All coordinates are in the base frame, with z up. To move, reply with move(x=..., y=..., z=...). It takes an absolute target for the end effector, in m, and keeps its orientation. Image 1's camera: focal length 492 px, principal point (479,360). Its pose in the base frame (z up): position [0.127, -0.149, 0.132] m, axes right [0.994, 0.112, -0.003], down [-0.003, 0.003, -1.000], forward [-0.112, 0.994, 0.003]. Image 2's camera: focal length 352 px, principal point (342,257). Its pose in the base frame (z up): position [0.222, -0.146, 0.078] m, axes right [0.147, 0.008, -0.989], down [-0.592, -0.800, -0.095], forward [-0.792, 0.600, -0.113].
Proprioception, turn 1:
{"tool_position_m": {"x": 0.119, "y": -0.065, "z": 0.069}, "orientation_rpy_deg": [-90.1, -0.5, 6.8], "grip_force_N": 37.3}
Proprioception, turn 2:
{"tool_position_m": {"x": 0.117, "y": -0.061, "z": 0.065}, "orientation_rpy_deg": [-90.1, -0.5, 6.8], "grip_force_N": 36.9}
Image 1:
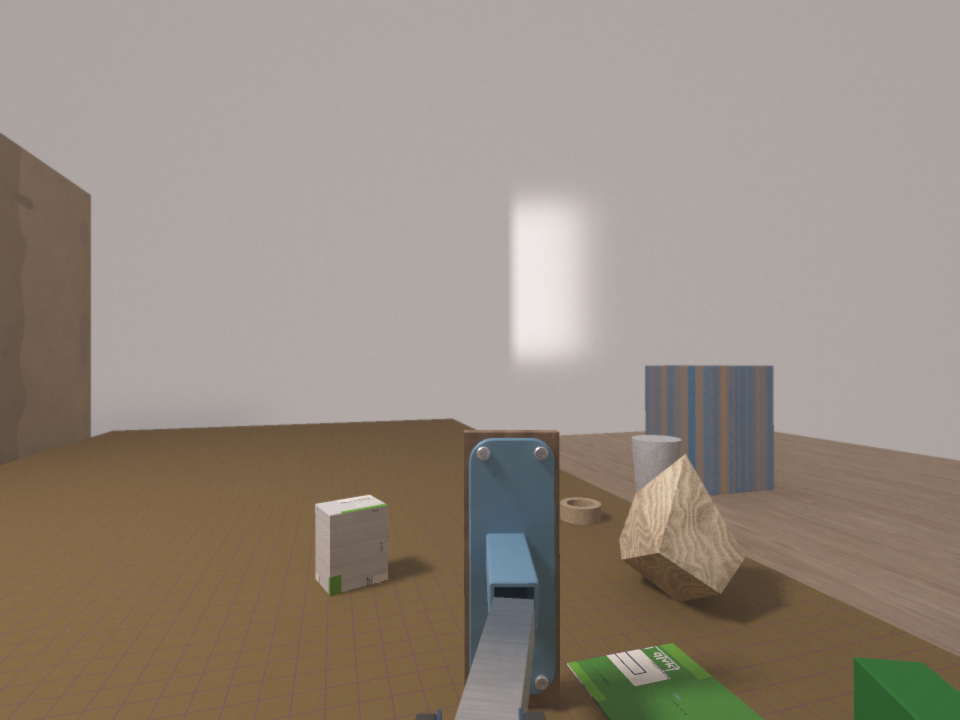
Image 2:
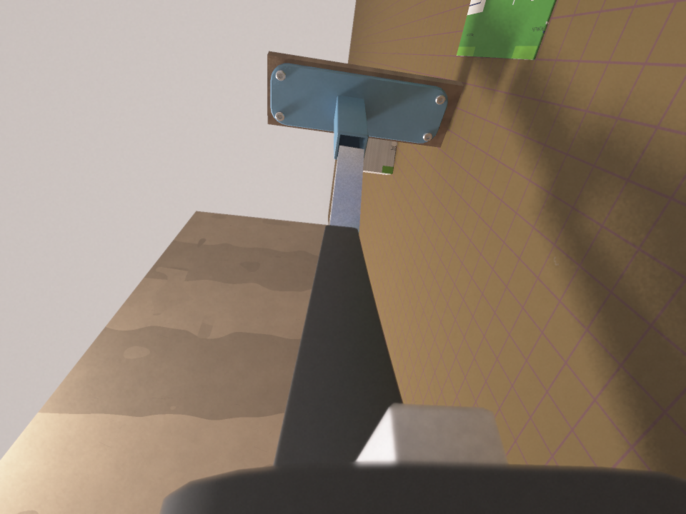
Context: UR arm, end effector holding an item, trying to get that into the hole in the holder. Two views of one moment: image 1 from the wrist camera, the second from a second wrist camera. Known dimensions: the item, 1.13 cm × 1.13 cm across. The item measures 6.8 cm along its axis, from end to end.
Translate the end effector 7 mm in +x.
move(x=0.124, y=-0.061, z=0.065)
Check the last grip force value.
36.9 N
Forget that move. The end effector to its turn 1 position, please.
move(x=0.119, y=-0.065, z=0.069)
